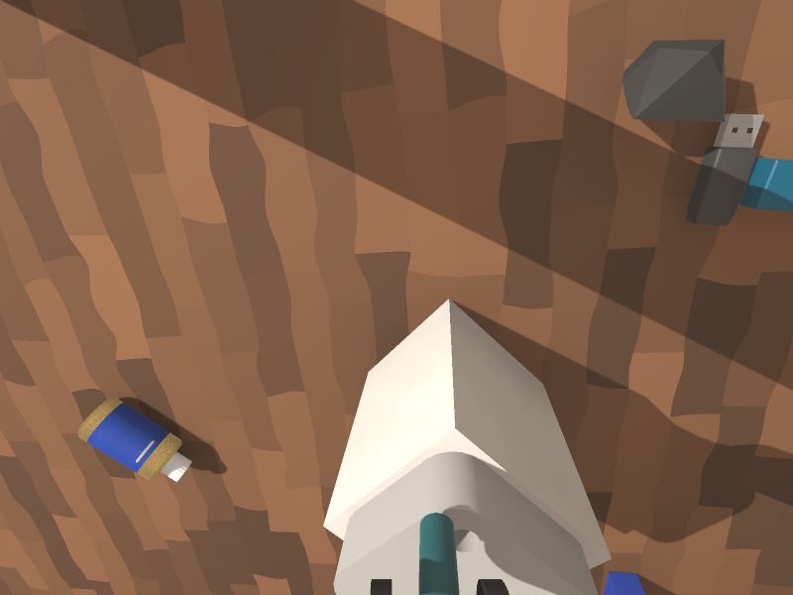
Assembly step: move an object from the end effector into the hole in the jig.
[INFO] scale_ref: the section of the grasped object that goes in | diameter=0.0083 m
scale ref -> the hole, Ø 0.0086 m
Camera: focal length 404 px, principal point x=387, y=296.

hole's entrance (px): x=463, y=541
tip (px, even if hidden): x=436, y=523
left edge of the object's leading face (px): x=423, y=523
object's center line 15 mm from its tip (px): x=438, y=581
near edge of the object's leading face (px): x=436, y=512
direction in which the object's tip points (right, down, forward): [0.09, -0.28, 0.96]
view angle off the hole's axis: 54 degrees
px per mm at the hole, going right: 3.9
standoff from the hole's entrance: 4.0 mm
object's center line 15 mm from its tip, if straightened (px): x=436, y=587
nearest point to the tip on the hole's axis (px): x=464, y=556
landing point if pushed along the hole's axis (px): x=437, y=509
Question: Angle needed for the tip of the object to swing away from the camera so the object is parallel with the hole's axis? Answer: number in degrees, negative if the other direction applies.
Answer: -7
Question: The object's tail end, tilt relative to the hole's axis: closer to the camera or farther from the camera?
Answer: closer
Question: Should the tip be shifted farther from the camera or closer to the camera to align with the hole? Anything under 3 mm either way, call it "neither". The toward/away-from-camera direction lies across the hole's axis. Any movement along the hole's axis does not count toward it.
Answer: farther
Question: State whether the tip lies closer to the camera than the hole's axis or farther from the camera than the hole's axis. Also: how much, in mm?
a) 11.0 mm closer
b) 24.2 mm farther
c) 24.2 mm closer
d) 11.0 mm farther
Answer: a
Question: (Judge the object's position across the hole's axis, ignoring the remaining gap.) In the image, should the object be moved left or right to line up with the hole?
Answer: Right
